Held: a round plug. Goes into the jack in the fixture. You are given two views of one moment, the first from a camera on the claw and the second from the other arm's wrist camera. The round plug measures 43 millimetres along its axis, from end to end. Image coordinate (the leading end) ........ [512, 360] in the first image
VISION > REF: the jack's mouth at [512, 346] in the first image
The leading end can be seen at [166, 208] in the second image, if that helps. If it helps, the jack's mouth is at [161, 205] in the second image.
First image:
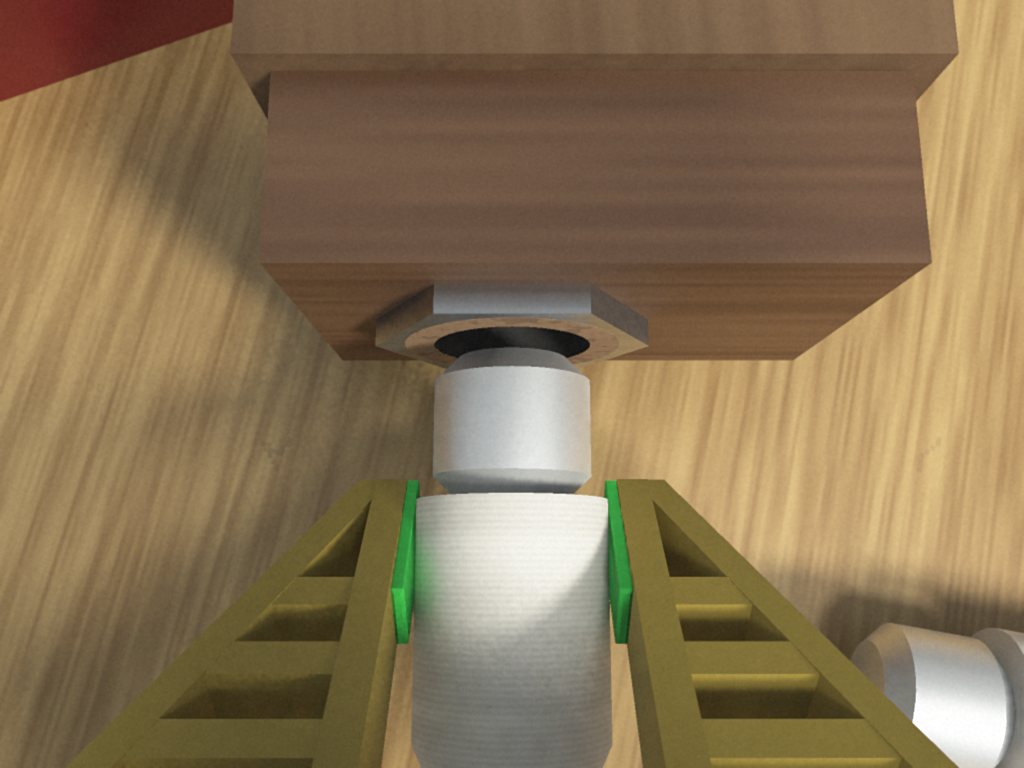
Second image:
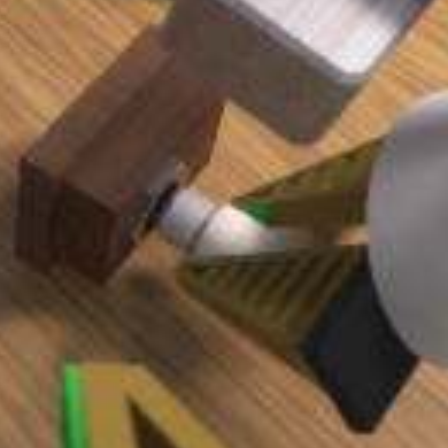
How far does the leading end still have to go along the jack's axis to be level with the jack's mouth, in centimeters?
0.15 cm
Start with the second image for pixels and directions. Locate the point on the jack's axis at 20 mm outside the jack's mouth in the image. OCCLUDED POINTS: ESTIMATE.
[225, 243]
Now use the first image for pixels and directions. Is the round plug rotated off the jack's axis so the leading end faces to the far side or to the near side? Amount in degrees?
0°
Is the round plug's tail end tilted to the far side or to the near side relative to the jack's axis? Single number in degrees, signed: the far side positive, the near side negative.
0
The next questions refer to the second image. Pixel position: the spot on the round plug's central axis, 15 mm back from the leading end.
[213, 236]
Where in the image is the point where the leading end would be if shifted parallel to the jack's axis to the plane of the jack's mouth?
[161, 205]
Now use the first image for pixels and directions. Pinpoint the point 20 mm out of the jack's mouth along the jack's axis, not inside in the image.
[512, 547]
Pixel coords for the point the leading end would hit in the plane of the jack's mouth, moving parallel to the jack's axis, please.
[512, 346]
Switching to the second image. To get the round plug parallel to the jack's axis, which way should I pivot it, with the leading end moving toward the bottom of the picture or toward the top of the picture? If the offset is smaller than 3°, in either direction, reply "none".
none
